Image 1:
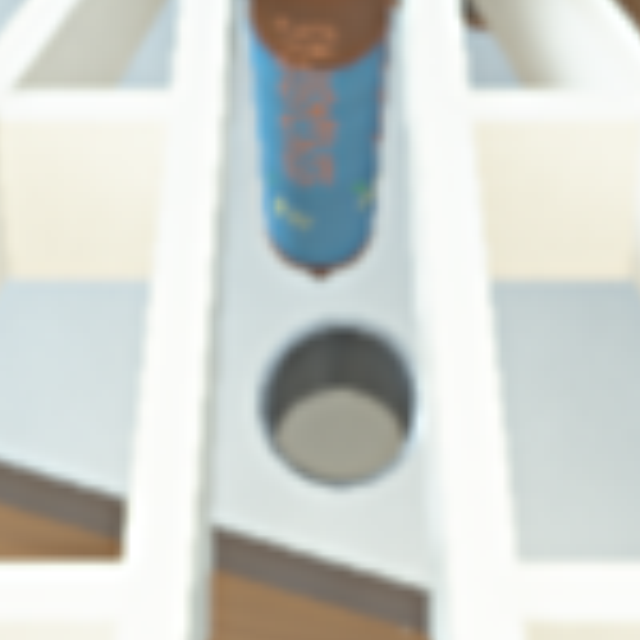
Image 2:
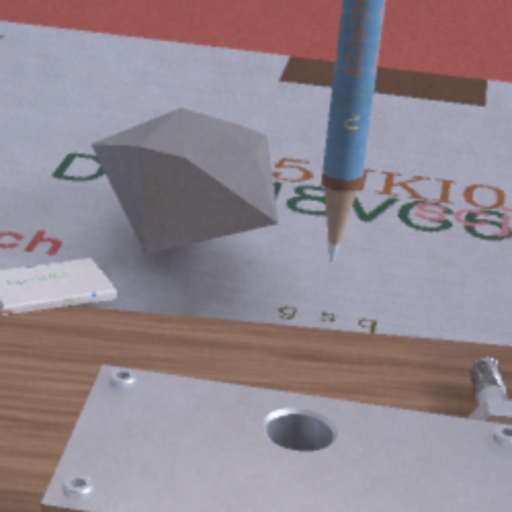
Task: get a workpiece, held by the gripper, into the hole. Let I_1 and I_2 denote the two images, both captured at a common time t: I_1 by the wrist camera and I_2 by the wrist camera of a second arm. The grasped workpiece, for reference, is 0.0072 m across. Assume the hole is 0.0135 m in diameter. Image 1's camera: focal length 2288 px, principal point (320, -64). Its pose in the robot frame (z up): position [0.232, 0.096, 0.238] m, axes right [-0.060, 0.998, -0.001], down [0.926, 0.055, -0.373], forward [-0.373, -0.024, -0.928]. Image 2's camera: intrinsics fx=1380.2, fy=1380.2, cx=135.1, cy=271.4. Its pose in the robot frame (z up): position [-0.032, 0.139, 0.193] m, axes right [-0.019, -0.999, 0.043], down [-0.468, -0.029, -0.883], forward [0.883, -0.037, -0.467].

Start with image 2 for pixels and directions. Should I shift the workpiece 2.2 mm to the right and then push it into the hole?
Not yet. That move goes the wrong way. Move the workpiece 2.2 mm to the left. Then push it straight in.
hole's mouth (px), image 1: (341, 400)
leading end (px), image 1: (319, 278)
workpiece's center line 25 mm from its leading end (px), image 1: (319, 182)
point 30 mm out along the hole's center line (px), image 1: (344, 326)
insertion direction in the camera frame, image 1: [0.00, 0.37, 0.93]
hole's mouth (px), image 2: (299, 429)
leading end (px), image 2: (331, 261)
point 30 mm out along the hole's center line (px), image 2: (315, 297)
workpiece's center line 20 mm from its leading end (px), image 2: (343, 162)
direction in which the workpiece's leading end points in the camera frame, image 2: [-0.04, 0.88, 0.47]
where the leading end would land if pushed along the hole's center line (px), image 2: (310, 434)
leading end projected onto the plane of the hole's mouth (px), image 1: (320, 381)
